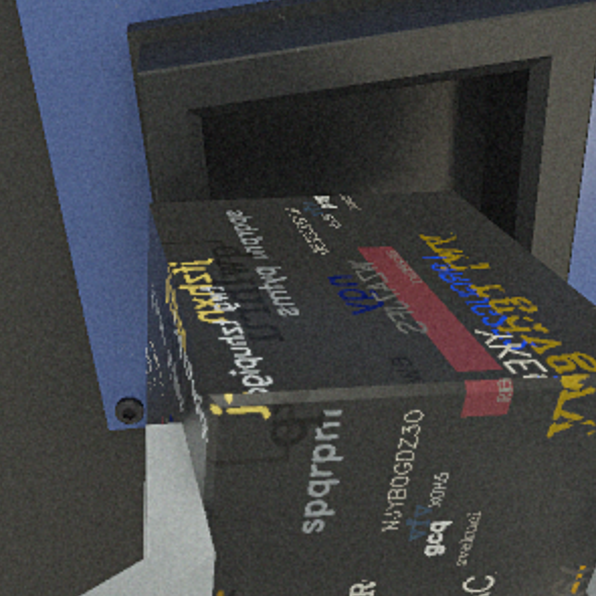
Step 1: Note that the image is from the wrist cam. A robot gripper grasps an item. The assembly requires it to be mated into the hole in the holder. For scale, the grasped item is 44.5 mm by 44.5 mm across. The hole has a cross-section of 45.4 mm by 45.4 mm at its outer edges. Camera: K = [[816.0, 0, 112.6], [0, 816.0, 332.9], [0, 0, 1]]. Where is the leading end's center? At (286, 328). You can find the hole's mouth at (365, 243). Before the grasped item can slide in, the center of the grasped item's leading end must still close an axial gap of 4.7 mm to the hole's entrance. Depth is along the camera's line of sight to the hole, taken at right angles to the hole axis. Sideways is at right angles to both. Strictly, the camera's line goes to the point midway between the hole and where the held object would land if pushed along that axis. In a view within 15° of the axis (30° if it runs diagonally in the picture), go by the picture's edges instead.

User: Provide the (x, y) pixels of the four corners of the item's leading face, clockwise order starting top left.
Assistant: (153, 206), (444, 194), (396, 429), (150, 443)
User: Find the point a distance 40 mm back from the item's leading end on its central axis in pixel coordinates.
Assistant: (376, 500)
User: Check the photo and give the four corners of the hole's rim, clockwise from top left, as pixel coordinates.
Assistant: (201, 121), (535, 72), (508, 350), (230, 379)
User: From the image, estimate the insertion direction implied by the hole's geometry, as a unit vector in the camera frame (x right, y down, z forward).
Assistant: [0.06, -0.53, 0.85]
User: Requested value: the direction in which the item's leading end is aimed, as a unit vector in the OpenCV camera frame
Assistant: [-0.08, -0.50, 0.86]
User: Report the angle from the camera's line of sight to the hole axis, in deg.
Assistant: 29 degrees
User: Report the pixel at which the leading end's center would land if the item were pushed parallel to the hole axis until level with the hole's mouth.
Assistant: (282, 313)
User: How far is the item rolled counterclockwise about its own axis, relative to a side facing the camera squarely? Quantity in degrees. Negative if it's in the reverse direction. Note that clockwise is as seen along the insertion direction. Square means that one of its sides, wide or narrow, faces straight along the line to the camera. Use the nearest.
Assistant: -29
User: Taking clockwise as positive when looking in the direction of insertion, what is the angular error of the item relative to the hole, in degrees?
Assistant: 9°
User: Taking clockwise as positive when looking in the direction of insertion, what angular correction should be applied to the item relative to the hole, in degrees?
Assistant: -9°
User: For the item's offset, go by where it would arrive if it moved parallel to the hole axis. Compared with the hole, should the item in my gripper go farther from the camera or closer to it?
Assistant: It should go closer to the camera.
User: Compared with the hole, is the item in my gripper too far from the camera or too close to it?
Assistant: It's too far from the camera.
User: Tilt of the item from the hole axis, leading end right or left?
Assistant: left
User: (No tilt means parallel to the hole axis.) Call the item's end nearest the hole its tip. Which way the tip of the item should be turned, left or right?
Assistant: It should be turned to the right.
